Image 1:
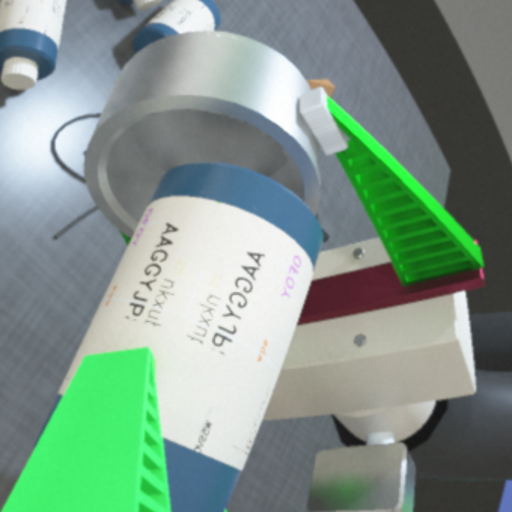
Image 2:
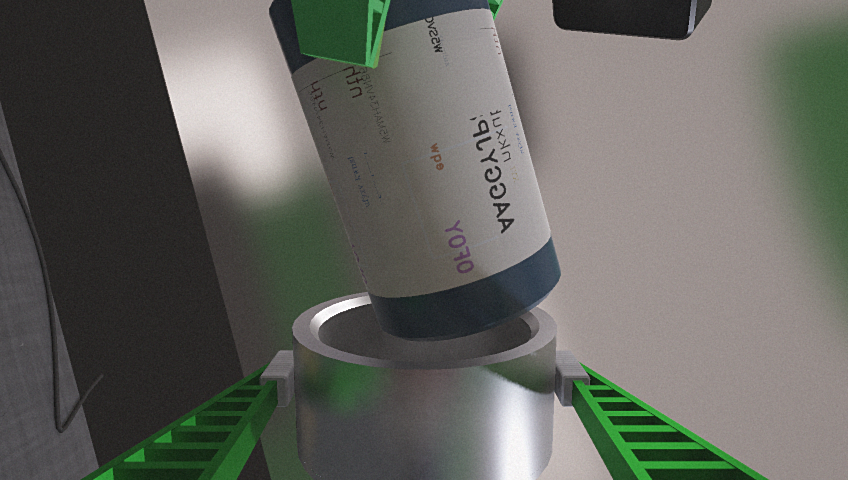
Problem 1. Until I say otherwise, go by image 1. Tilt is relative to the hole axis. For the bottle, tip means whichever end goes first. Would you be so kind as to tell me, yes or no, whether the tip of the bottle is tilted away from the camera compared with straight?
No
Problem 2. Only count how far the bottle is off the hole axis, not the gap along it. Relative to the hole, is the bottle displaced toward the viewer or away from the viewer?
Toward the viewer
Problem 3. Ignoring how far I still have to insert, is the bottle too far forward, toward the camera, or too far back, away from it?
It's too far forward.
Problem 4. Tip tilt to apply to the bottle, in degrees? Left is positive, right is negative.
+11.4°
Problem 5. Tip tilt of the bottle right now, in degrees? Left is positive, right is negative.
-11.4°
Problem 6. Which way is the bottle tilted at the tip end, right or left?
Right
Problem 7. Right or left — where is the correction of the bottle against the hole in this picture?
Left
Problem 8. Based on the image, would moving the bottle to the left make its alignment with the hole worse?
No
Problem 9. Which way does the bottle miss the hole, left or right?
right
